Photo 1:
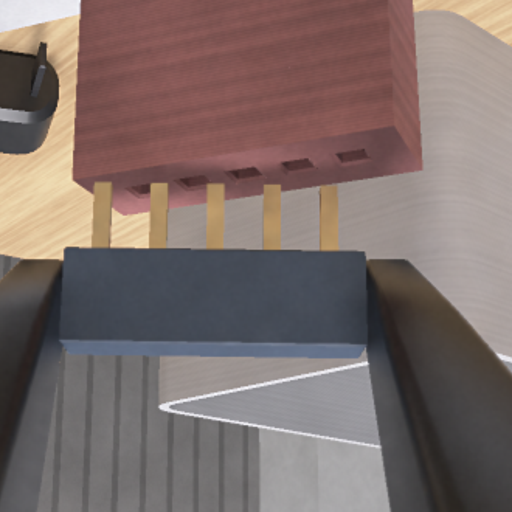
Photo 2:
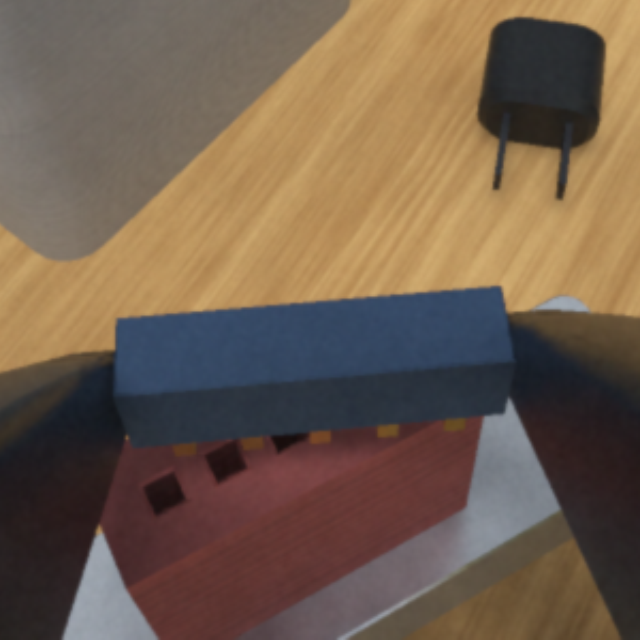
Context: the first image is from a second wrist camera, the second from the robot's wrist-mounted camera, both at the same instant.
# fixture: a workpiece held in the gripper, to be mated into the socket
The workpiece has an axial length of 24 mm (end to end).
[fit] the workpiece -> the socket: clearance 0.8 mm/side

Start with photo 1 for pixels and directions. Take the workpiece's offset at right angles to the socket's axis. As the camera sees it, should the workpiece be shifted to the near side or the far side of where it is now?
the far side
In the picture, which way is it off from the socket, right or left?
left
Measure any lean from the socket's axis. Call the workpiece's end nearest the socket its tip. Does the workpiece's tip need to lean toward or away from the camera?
It needs to lean away from the camera.
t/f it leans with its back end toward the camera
false
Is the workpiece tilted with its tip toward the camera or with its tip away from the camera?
It's tilted 2° with its tip toward the camera.
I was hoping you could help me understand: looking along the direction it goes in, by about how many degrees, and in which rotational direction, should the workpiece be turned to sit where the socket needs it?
23° counterclockwise
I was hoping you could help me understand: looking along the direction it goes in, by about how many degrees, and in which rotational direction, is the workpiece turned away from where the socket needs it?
23° clockwise
